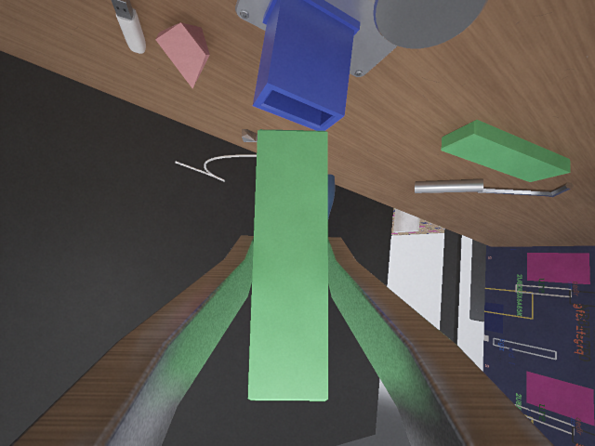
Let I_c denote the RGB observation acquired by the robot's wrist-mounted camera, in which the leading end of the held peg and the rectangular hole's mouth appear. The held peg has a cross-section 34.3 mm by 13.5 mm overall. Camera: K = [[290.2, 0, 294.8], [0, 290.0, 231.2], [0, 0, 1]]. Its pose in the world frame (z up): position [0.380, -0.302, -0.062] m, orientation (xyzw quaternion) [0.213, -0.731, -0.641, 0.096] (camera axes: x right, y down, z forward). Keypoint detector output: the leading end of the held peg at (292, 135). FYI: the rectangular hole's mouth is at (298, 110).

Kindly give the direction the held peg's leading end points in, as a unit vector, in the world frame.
[0.11, 0.04, -0.99]
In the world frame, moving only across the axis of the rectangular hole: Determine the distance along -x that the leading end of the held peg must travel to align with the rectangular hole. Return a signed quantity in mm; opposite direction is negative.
1
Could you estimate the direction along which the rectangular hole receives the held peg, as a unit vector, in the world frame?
[0.00, 0.00, -1.00]
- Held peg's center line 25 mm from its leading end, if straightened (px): (285, 181)
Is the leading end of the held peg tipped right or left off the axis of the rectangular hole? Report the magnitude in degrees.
7° left
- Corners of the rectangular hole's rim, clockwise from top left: (272, 91), (333, 116), (319, 127), (262, 105)
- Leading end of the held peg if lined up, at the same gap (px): (294, 136)
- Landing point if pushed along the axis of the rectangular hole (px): (296, 109)
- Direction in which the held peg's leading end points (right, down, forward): [0.01, -0.99, 0.15]
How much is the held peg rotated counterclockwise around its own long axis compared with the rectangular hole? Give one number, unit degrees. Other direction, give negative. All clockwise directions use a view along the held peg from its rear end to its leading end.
25
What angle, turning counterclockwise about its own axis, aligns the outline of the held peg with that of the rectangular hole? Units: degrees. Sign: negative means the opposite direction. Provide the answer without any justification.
-25
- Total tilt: 7°
